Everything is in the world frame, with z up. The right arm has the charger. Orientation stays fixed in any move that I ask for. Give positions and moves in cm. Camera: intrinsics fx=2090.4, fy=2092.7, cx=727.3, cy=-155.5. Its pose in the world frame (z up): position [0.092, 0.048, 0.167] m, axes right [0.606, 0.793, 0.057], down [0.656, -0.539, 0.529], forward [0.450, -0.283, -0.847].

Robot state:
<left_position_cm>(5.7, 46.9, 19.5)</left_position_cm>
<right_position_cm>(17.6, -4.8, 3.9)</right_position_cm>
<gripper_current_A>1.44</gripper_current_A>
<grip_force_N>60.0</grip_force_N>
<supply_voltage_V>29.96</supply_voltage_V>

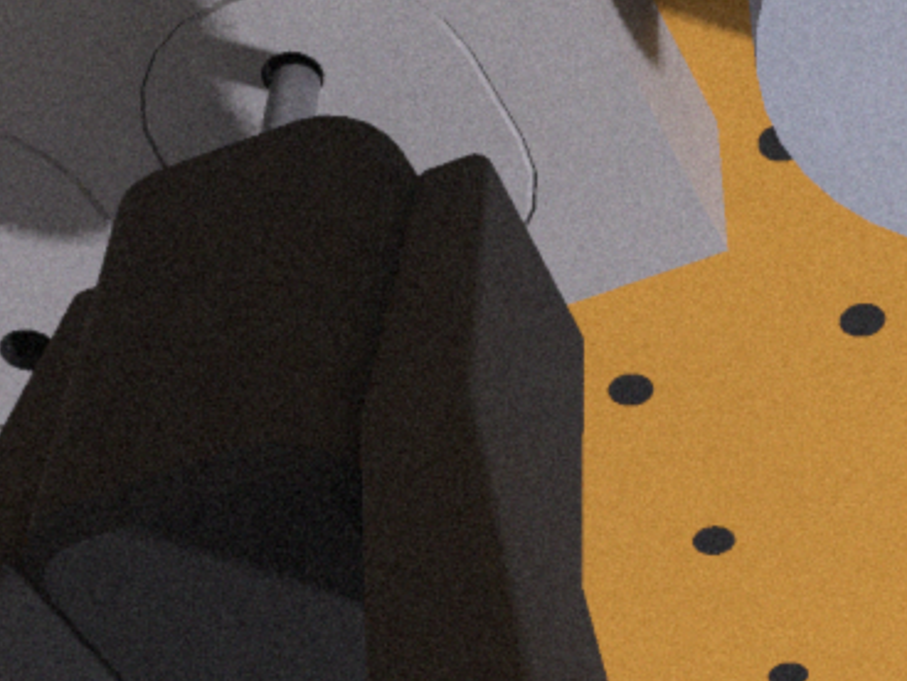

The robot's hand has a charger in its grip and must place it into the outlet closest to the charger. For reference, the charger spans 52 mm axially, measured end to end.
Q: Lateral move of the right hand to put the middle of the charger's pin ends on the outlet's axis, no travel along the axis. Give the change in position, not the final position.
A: (0.0, 0.0, 0.0)
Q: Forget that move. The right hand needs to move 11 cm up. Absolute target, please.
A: (17.6, -4.8, 14.9)
